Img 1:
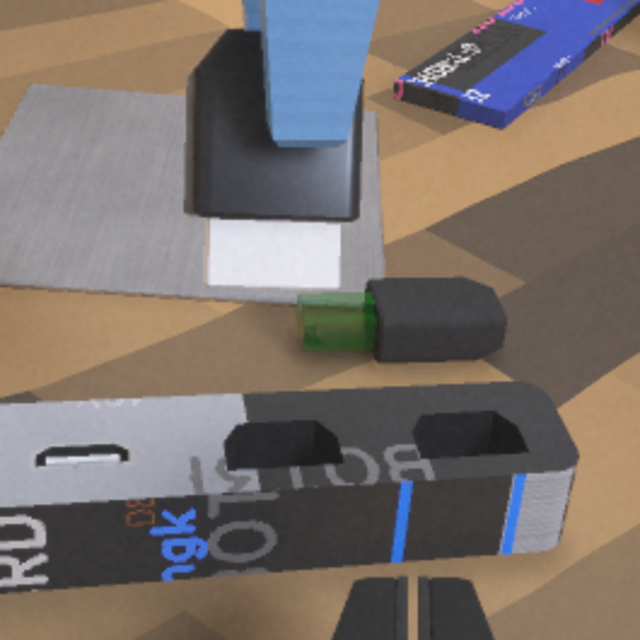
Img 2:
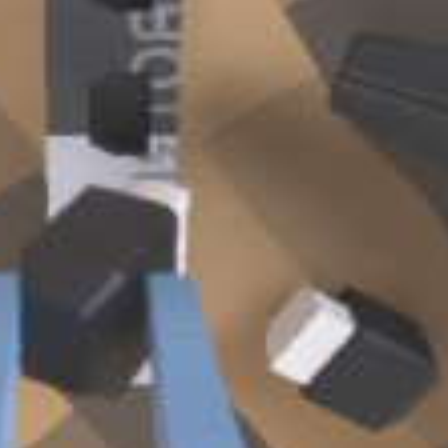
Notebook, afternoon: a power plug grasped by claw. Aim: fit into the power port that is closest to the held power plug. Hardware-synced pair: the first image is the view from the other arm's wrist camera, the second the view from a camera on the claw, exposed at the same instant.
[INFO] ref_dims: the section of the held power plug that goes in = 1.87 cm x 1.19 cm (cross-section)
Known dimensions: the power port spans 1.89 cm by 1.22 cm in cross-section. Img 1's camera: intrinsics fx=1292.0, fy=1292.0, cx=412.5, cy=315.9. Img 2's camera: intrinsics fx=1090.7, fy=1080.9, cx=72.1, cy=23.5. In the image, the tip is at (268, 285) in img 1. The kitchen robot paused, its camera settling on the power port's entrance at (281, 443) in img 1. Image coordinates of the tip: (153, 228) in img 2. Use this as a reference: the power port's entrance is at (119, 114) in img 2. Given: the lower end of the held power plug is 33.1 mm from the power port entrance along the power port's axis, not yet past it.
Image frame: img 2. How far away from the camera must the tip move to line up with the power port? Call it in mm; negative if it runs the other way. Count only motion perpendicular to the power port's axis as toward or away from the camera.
-5
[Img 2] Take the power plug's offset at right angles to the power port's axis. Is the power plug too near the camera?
No
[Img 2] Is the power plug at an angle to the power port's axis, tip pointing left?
No
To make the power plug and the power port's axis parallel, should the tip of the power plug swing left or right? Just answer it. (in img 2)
Left
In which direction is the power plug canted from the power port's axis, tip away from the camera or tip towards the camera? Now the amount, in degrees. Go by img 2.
Away, 6°
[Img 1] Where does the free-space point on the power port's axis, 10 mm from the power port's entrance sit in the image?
(284, 394)
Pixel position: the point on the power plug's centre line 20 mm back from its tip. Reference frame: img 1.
(272, 148)
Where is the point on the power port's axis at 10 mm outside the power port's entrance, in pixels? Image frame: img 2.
(122, 139)
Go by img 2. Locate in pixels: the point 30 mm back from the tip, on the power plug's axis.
(71, 322)
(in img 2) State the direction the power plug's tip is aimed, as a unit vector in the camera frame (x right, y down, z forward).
[0.47, -0.32, 0.83]
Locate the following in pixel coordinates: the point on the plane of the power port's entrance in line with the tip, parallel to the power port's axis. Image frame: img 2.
(141, 133)
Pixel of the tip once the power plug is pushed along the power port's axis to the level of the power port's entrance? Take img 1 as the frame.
(259, 462)
